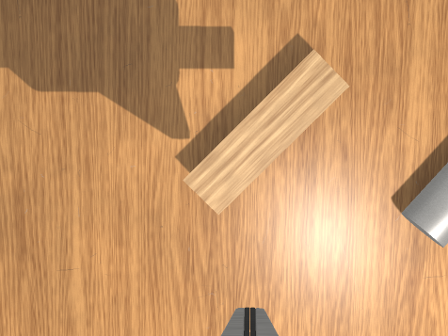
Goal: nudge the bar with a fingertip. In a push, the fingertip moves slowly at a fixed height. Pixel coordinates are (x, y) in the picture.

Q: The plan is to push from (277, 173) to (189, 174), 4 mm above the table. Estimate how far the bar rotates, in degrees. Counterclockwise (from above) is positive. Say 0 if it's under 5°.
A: -25
